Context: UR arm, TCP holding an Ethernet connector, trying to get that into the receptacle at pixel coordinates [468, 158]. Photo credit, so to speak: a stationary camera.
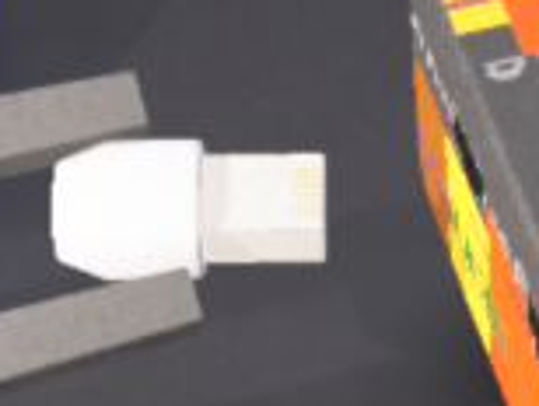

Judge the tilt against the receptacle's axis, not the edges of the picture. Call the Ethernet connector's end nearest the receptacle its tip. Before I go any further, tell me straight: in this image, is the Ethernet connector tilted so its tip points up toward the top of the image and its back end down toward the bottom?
No
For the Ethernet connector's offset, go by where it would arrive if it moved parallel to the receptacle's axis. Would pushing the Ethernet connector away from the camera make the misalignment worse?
Yes
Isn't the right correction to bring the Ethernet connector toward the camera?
Yes
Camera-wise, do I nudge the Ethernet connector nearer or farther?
nearer
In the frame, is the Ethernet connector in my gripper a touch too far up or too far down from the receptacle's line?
down
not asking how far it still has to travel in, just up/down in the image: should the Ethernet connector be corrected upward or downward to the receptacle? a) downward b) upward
b
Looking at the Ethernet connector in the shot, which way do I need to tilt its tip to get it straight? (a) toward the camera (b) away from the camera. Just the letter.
b
